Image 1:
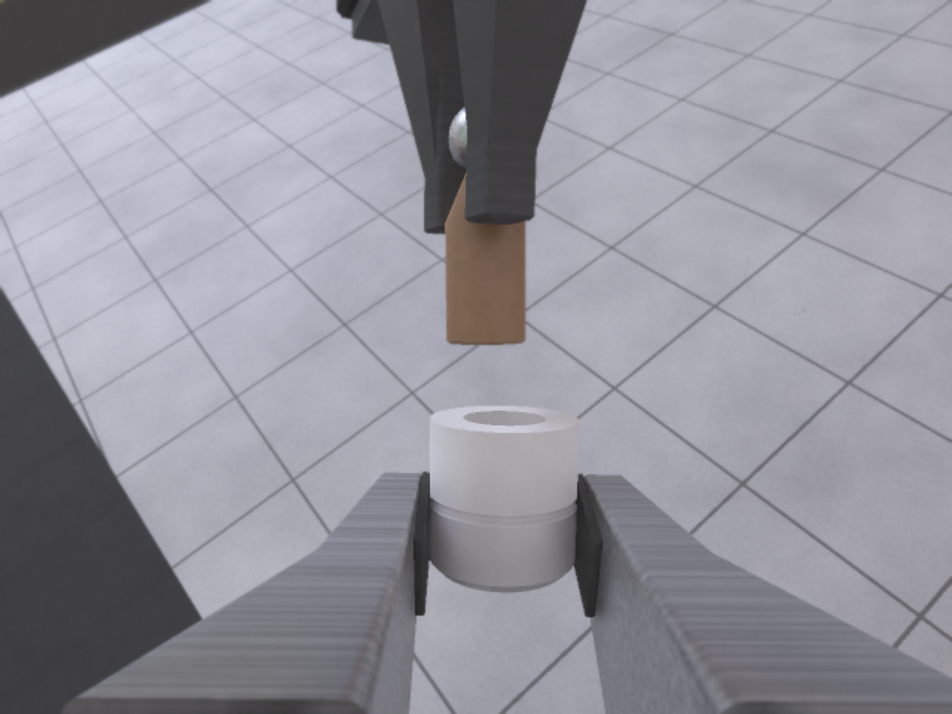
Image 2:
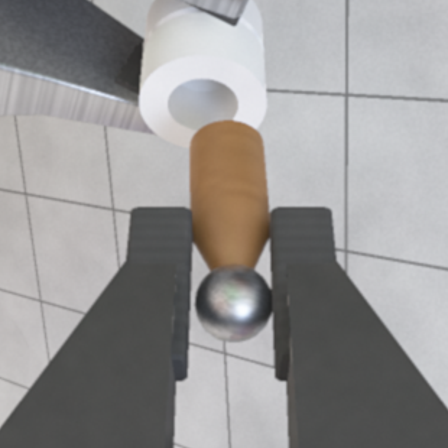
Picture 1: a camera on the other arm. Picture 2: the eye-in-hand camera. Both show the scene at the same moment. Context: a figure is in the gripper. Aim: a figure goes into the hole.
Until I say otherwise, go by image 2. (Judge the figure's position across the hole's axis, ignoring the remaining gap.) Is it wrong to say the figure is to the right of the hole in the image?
No
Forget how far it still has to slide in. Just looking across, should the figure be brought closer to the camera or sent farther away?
farther away
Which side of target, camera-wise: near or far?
Near.
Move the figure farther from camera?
Yes
